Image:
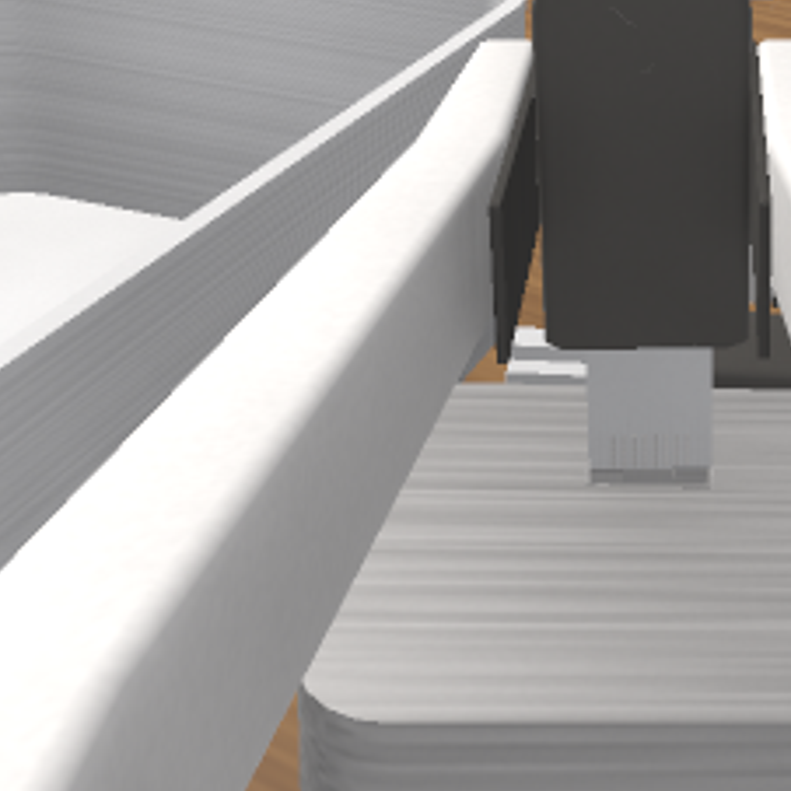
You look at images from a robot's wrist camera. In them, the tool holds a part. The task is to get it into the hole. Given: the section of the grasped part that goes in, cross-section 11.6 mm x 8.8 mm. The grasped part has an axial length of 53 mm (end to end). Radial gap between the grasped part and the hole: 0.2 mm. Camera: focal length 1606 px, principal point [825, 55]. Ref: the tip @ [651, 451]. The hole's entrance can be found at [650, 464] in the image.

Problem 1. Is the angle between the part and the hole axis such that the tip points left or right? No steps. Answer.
Right
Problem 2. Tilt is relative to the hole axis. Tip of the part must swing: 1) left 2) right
1
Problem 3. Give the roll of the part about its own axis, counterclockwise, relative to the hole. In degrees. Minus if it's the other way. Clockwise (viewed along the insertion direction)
-2
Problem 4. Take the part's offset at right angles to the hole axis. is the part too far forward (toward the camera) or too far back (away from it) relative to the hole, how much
too far forward, 5 mm
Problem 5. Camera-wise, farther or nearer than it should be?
Nearer
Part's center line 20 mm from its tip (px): [648, 266]
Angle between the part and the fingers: 90°
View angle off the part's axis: 57°
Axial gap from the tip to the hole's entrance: 5 mm
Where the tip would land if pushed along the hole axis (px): [649, 493]
